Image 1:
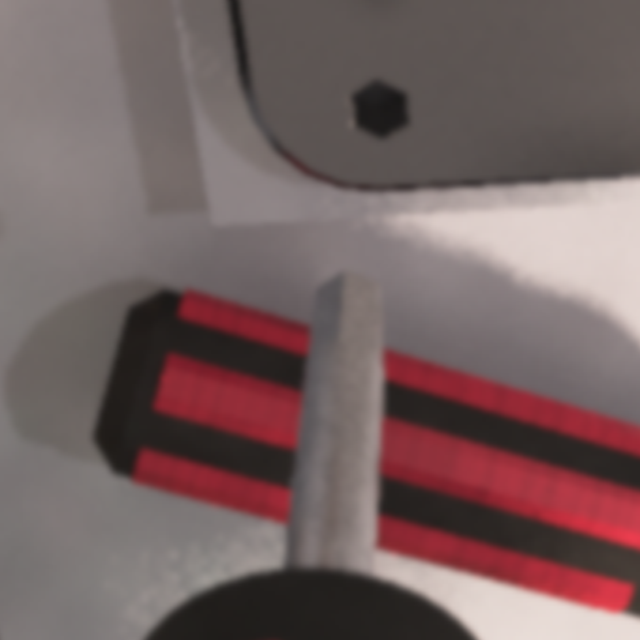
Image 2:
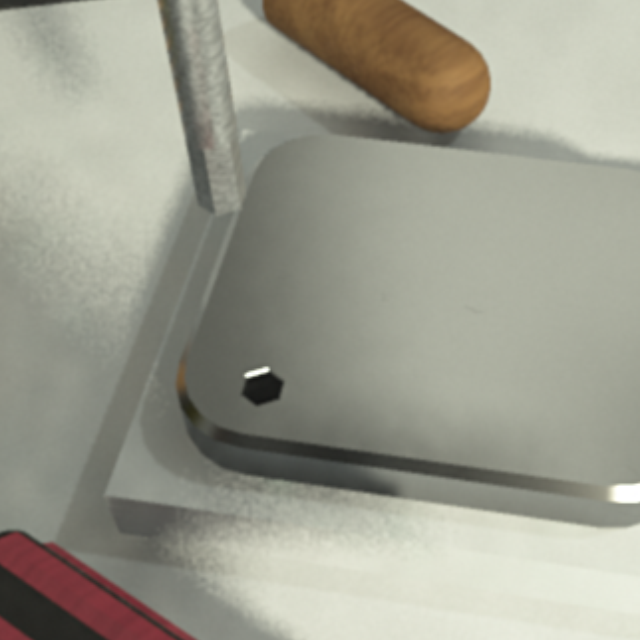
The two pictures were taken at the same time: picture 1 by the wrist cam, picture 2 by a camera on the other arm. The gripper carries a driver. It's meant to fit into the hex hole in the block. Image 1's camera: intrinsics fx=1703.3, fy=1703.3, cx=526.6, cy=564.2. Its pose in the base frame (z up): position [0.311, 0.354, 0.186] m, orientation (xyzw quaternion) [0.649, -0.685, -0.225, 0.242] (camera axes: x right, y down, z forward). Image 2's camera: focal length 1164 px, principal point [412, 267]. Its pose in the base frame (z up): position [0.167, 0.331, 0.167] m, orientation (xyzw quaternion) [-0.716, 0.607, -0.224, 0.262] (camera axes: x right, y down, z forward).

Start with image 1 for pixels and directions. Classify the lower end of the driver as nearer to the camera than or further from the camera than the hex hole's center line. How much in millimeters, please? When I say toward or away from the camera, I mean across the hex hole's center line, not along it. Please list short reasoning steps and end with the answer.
Image 1: tip at [350, 299], hex hole at [379, 110]
Image 2: tip at [222, 200], hex hole at [262, 387]
Let g be the gap along the axis, d the offset away from image 1's camera, and s the offset to the right in image 1
s ≈ -1.2 mm
In image 1 it looks 13.5 mm out along the axis: 0.4 g + 0.92 d + 0.01 s = 13.5
In image 2 it looks 20.4 mm out along the axis: 0.57 g - 0.7 d - 0.43 s = 20.4
Solving: g = 34.5 mm, d = -0.3 mm
Answer: 0.3 mm nearer

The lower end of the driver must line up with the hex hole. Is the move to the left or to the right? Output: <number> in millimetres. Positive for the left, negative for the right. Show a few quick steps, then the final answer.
Tip at [350, 299], hex hole at [379, 110]
Gap along the axis ≈ 34.3 mm
Pushed straight in, it lands at [366, 106]
Its miss has a component of 13.6 px to the left
Scale that way ≈ 11.33 px/mm
Offset = 13.6 / 11.33 = 1.2 mm
Answer: -1.2

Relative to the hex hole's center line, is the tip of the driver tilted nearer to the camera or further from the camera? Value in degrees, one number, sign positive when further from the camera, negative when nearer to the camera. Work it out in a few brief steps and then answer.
Tip at [350, 299]
30 mm back along its center line: [329, 553]
If it were straight, that would be at [329, 553]
The difference has a component of 0.0 px further from the camera
At about 13.26 px/mm, that's 0.0 / 13.26 = 0.0 mm
Its tail end leans asin(0.0 / 30) = 0° that way
Answer: 0

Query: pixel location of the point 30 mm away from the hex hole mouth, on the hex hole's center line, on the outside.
[368, 276]

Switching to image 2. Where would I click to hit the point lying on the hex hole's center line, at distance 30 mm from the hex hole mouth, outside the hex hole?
[236, 231]

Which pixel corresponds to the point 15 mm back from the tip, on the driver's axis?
[203, 93]

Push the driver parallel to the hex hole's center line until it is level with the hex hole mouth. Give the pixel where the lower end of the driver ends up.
[254, 382]

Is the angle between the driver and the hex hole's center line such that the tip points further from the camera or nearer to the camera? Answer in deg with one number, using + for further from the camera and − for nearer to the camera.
0

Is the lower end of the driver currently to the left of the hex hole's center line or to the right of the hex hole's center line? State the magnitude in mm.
0.9 mm left

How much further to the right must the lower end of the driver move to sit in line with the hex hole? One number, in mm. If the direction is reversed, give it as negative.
0.9
